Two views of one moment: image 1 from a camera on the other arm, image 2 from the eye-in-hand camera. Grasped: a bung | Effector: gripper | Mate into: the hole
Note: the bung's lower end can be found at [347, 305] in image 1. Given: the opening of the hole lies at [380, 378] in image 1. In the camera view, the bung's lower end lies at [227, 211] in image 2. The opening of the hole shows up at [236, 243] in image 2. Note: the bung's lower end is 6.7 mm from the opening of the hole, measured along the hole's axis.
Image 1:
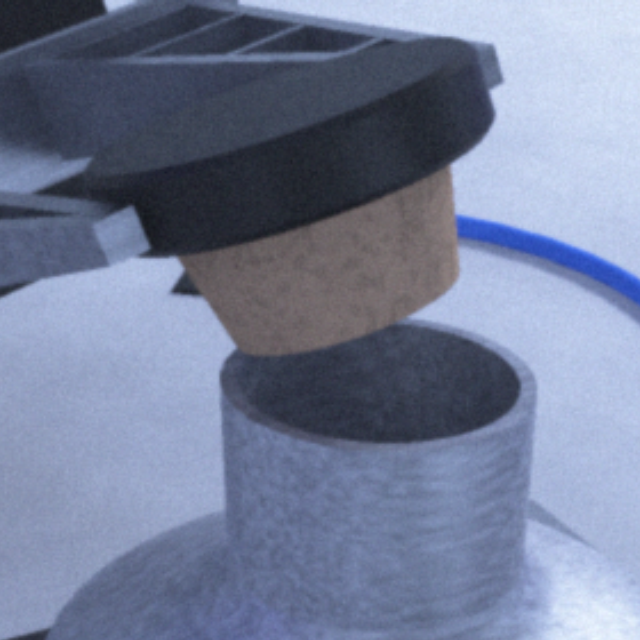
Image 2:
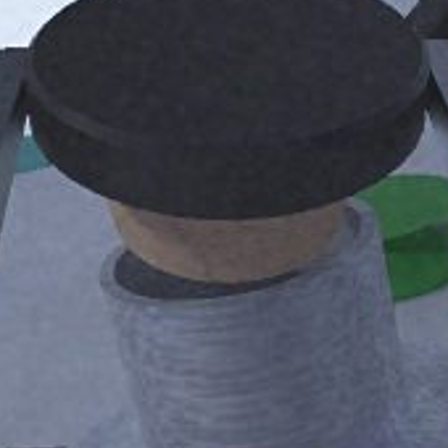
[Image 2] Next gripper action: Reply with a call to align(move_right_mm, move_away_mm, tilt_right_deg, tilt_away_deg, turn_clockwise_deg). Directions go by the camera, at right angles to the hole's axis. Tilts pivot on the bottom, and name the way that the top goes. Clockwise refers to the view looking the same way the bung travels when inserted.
align(0.3, 6.1, -10, 18, 0)
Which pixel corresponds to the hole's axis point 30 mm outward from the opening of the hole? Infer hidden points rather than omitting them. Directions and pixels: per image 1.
[385, 111]
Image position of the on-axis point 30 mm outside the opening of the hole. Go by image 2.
[184, 17]
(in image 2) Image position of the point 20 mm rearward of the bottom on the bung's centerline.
[227, 65]
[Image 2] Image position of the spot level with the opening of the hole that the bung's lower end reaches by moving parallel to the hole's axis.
[238, 261]
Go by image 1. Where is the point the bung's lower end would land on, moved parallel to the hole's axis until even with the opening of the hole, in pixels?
[347, 359]
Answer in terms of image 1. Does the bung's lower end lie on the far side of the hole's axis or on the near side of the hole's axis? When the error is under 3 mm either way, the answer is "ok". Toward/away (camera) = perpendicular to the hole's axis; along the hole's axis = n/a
far side
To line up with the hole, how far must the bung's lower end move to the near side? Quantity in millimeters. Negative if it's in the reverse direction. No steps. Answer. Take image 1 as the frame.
4.7
